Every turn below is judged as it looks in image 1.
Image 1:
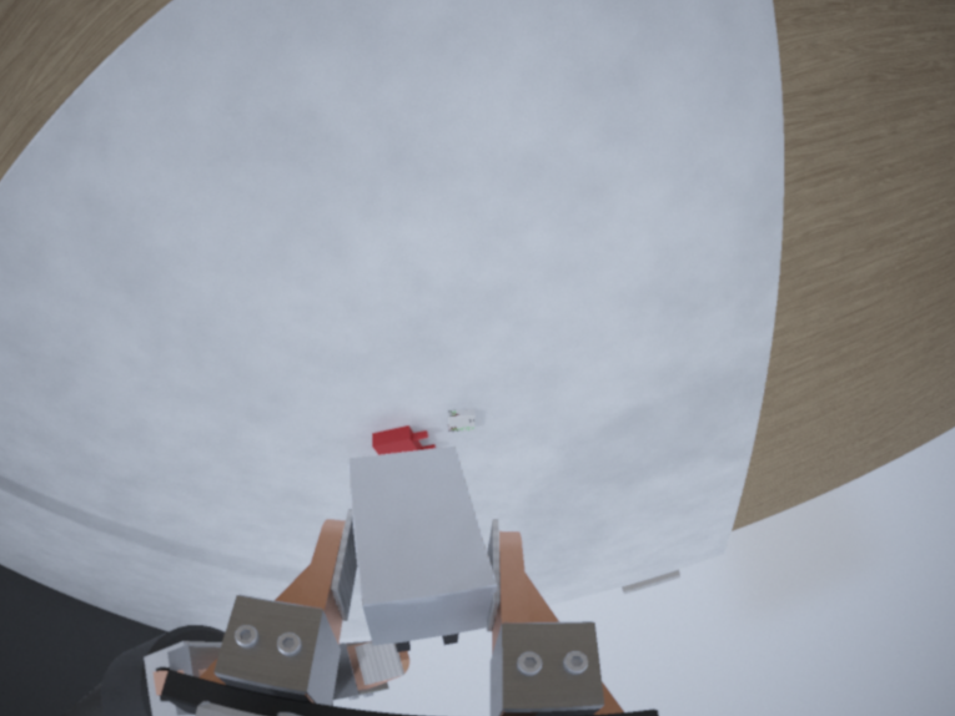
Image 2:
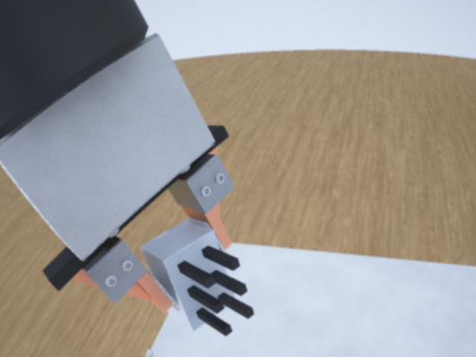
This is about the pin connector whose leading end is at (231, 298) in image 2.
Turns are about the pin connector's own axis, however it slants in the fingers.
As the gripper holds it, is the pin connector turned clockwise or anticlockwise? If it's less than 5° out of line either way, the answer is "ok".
anticlockwise
